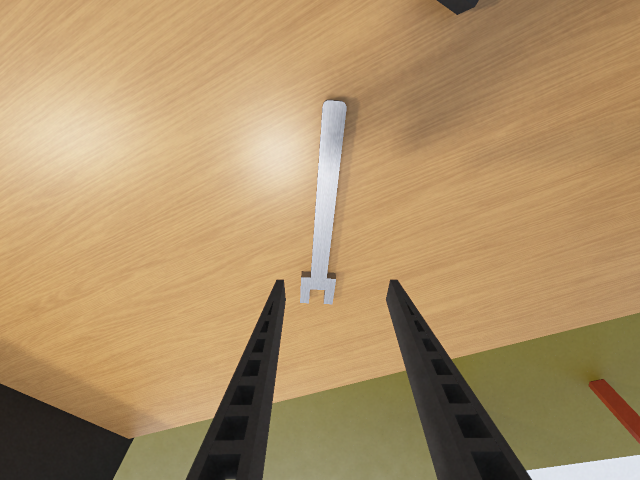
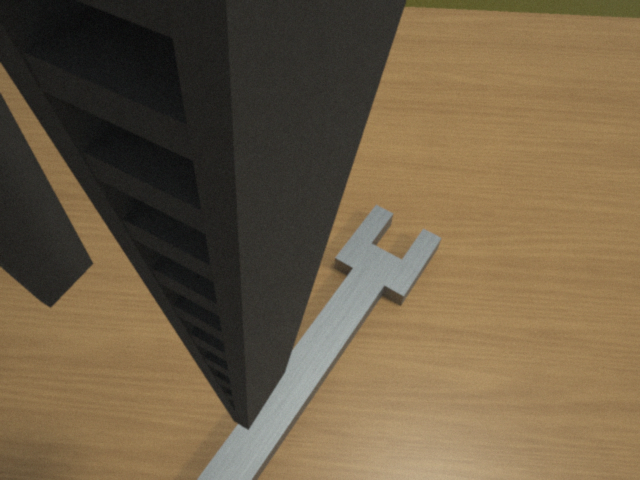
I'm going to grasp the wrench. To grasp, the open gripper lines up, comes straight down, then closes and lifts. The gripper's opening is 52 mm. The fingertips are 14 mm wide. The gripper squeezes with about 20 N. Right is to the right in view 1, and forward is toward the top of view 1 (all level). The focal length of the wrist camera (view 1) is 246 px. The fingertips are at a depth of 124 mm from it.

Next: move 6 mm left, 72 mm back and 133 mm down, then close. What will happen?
The fingers miss it, and close on air.

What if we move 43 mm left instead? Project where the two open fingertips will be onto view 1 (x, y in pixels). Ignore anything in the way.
[199, 291] and [303, 291]

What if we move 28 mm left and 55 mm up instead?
[175, 417] and [341, 415]
